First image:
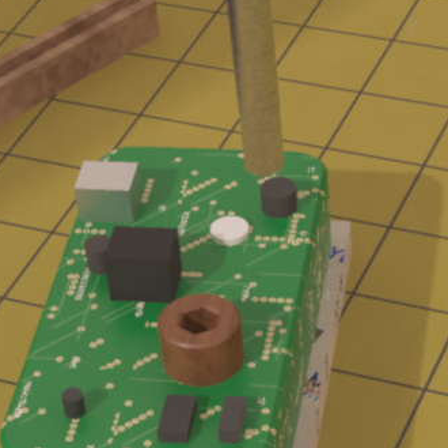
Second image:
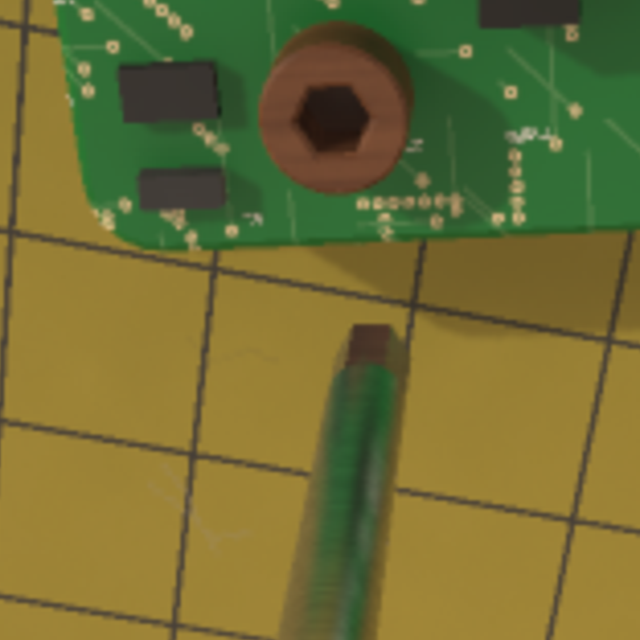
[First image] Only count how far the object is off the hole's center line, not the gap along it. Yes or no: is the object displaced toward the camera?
No

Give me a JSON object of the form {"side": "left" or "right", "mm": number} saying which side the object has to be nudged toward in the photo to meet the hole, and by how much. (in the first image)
{"side": "left", "mm": 11.6}
